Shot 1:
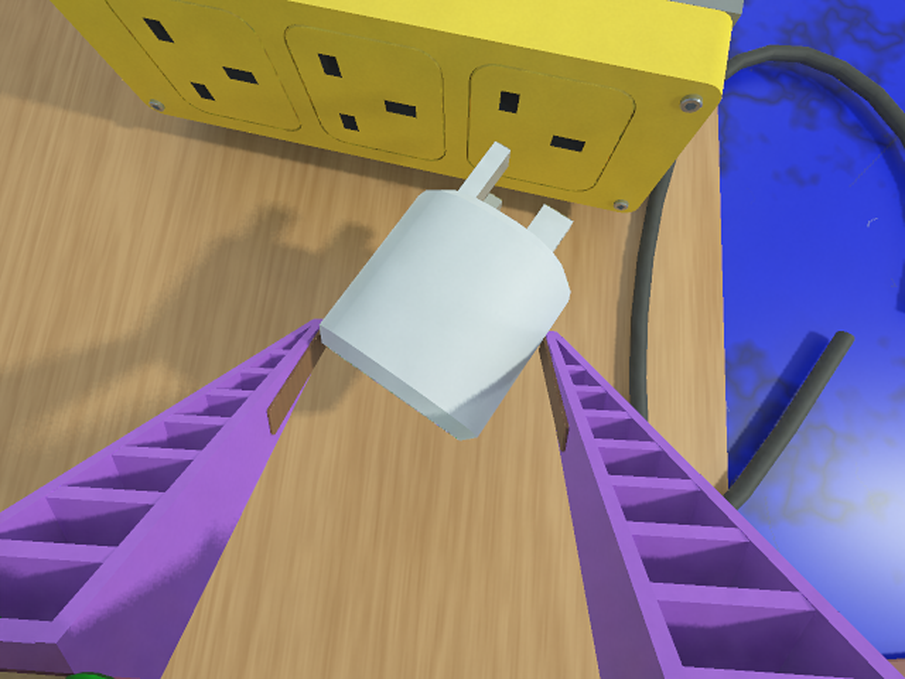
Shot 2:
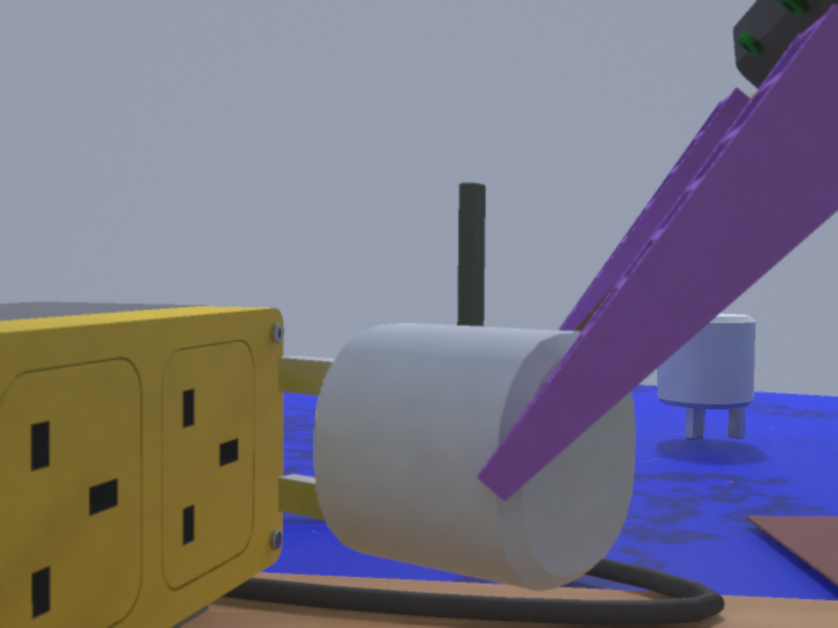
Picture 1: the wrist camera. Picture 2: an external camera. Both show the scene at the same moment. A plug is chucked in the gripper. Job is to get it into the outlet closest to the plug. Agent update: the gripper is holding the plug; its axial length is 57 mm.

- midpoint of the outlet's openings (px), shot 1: [539, 138]
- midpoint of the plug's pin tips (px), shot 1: [531, 199]
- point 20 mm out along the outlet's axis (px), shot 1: [524, 205]
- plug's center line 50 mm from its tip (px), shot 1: [411, 367]
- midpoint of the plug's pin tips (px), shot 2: [319, 426]
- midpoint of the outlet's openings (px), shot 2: [211, 458]
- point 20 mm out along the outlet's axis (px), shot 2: [307, 464]
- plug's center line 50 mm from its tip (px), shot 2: [544, 455]
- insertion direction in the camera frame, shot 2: [-0.96, -0.02, 0.28]
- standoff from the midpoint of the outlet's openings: 0.022 m
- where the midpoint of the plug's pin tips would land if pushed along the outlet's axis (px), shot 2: [214, 421]
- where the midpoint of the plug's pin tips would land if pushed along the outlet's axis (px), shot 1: [549, 121]
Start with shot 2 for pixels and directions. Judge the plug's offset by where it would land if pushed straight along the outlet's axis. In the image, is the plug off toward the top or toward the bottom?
Top
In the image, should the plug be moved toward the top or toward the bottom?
Bottom
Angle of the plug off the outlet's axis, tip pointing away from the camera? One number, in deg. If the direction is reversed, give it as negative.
+20.8
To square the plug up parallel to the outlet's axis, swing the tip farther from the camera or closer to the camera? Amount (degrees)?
closer, 20.8 degrees
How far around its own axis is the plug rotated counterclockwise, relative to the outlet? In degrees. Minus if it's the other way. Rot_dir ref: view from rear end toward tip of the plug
+0.5
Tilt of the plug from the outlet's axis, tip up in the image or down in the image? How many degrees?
up, 3.5 degrees
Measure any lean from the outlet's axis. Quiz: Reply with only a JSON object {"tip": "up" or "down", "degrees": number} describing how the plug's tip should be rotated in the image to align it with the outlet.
{"tip": "down", "degrees": 3.5}
